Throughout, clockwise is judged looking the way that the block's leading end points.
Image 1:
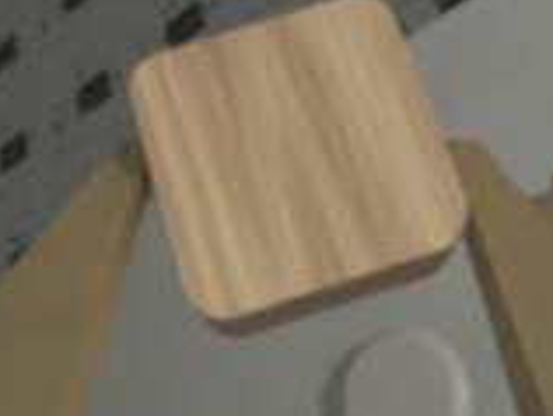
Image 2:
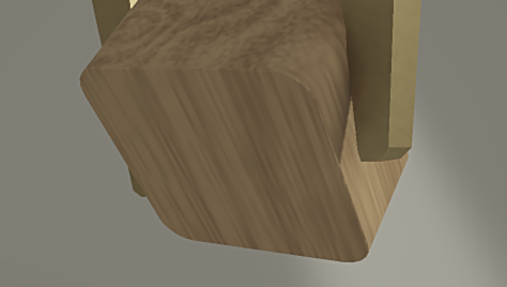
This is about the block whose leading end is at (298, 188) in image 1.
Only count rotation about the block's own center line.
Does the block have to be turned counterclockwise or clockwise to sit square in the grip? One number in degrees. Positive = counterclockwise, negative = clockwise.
-18
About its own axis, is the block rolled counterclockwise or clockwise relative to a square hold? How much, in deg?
counterclockwise, 18°
